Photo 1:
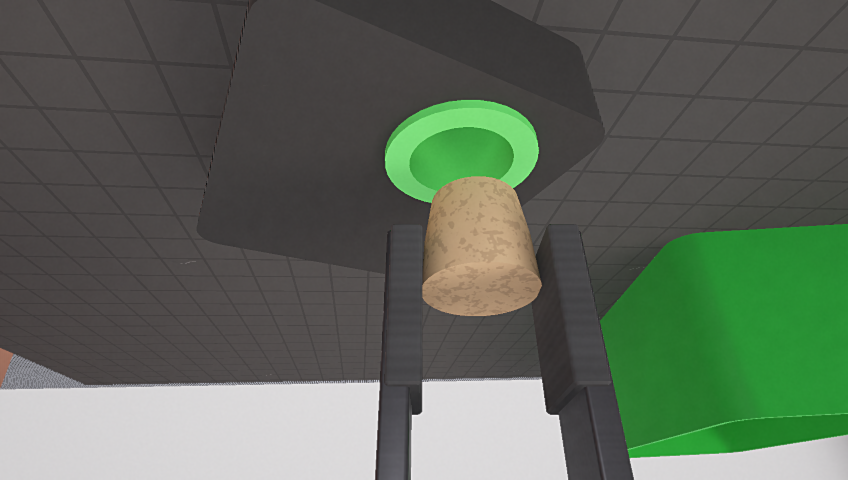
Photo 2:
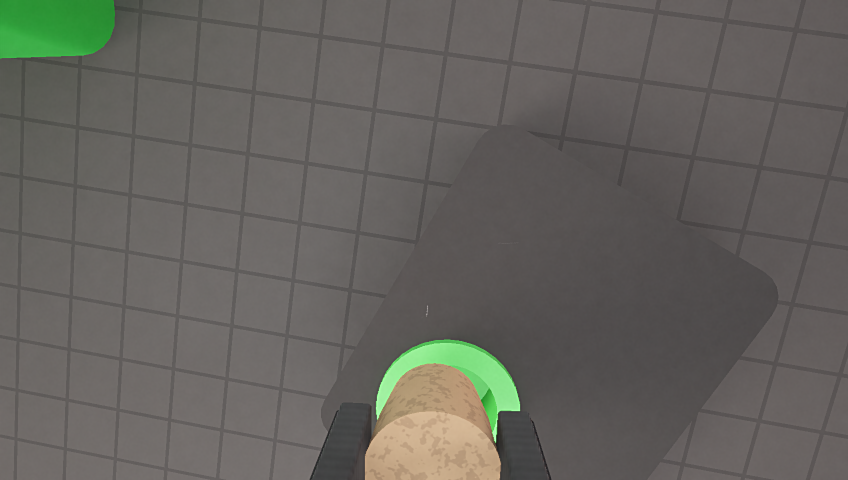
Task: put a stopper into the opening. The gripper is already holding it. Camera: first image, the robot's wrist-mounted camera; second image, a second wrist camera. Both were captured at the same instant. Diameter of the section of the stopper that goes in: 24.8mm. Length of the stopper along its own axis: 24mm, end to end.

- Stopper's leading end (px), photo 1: (474, 204)
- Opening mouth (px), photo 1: (461, 163)
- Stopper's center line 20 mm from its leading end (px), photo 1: (479, 275)
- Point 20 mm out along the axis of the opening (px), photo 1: (468, 234)
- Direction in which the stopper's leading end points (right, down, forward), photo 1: [0.00, -0.84, 0.54]
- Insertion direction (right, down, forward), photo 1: [-0.04, -0.88, 0.48]
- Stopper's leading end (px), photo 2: (434, 403)
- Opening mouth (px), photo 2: (447, 411)
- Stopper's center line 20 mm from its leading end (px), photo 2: (432, 459)
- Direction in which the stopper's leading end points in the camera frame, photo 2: [0.04, -0.21, 0.98]
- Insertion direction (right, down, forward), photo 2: [0.08, -0.14, 0.99]
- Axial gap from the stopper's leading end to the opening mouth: 8.1 mm
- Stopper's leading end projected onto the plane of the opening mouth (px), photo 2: (436, 388)
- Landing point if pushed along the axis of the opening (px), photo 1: (471, 177)
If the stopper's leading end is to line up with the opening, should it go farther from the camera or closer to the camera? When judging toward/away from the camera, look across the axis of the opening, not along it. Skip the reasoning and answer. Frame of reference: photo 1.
Closer
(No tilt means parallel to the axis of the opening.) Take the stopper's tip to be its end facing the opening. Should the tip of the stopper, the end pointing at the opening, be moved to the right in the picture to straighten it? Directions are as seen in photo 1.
No
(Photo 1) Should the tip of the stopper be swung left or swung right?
It should be swung left.
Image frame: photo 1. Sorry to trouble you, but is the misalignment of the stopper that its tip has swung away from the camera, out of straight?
Yes
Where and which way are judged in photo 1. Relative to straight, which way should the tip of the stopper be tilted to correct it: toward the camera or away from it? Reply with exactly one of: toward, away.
toward
